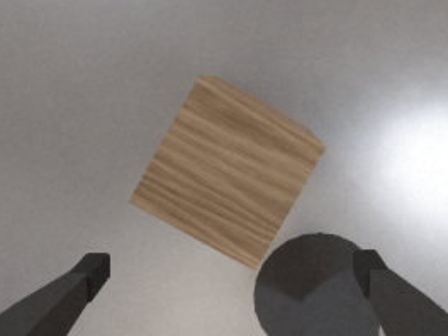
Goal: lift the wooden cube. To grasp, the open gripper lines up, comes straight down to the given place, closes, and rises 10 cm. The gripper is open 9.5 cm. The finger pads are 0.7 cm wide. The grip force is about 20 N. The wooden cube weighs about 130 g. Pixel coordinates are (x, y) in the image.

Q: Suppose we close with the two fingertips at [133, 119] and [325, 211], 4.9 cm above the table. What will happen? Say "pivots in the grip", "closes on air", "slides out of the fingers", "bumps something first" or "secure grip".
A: secure grip
